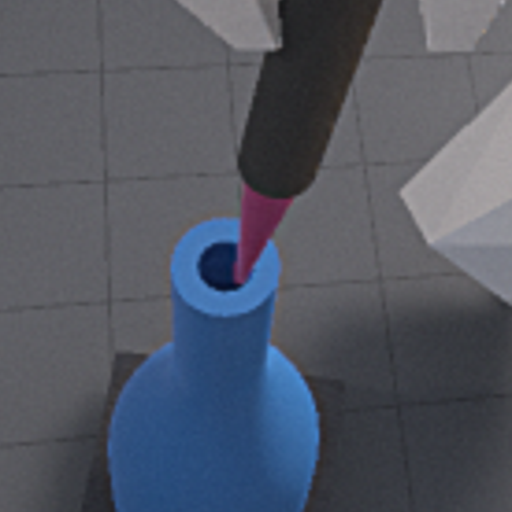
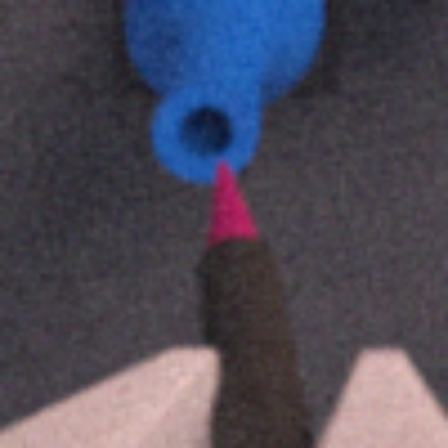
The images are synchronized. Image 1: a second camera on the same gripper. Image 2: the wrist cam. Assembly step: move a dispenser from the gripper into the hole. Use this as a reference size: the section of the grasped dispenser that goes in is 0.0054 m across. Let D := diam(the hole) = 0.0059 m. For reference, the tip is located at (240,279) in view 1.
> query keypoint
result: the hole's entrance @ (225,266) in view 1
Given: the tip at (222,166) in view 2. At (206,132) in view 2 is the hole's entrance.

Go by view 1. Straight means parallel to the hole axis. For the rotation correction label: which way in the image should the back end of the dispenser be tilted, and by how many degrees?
Left, 5°
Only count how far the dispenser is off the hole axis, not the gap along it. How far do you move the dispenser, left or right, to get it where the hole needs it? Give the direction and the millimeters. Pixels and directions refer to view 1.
2 mm left
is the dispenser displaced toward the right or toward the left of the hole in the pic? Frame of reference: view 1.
toward the right
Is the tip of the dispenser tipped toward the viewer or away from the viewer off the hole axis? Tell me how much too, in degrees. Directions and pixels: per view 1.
2° away
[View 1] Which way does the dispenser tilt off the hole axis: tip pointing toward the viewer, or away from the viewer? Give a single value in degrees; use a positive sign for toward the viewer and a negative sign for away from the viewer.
-2
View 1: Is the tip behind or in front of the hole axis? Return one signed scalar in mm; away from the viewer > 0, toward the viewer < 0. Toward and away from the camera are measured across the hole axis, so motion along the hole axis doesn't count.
-3
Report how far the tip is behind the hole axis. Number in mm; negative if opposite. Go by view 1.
-3
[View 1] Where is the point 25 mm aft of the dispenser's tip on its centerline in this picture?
(274,173)
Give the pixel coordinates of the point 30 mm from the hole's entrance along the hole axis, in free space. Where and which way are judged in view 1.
(234,123)
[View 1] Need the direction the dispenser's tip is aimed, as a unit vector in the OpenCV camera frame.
[-0.25, 0.49, 0.83]
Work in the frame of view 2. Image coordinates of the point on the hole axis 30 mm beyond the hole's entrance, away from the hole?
(189,233)
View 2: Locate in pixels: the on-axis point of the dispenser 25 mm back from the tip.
(235,261)
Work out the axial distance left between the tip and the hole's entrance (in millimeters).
3
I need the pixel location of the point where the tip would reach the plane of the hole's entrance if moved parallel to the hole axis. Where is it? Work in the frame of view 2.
(223,156)
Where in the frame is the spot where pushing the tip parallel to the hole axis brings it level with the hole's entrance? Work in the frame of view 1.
(239,292)
